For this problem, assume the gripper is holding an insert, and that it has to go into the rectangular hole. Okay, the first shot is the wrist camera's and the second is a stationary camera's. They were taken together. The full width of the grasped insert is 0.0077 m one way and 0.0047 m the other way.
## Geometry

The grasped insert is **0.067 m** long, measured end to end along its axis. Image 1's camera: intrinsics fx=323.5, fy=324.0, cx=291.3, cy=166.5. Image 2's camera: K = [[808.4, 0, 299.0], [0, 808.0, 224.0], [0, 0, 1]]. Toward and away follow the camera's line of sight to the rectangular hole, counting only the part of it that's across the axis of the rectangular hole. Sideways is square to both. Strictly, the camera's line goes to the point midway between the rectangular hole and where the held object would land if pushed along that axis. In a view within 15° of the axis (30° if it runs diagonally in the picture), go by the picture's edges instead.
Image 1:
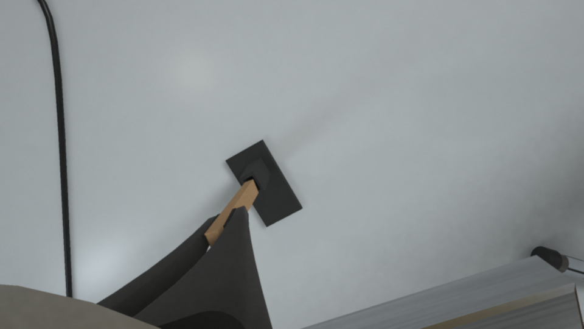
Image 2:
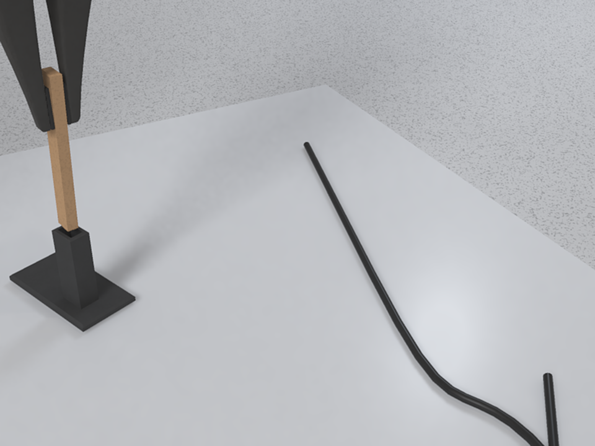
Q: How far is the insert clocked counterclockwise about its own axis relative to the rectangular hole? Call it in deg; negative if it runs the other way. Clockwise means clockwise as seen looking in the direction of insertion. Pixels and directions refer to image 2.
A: -8

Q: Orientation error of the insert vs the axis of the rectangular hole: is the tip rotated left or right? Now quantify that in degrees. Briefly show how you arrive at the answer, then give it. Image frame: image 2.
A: Tip at (68, 226)
50 mm back along its center line: (55, 114)
If it were straight, that would be at (50, 113)
The difference has a component of 5.2 px right
At about 2.83 px/mm, that's 5.2 / 2.83 = 1.8 mm
Its back end leans asin(1.8 / 50) = 2° that way, so its tip points left
=> left, 2°

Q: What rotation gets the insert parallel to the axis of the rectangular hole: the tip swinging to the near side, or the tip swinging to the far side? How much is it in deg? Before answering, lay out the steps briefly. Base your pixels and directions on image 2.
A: If it were straight, the insert would be seen about 57° from end-on
It's seen about 56° from end-on
Its back end leans 57 - 56 = 1° to the near side, so its tip points to the far side
=> near side, 1°
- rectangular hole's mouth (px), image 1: (251, 185)
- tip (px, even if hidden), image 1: (251, 187)
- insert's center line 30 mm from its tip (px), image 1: (239, 205)
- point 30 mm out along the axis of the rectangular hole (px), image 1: (242, 204)
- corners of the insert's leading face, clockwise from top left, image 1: (246, 182), (252, 180), (257, 191), (251, 194)
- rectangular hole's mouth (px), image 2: (70, 230)
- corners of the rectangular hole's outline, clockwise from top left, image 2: (57, 229), (69, 223), (82, 231), (70, 237)
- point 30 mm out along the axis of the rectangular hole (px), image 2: (59, 165)
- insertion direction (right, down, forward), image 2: [-0.02, 0.83, 0.55]
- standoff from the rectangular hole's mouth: 1.9 mm
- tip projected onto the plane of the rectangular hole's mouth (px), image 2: (69, 230)
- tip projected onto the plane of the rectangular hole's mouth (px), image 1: (252, 186)

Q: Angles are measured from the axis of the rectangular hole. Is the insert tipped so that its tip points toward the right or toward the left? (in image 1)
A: Its tip points toward the right.
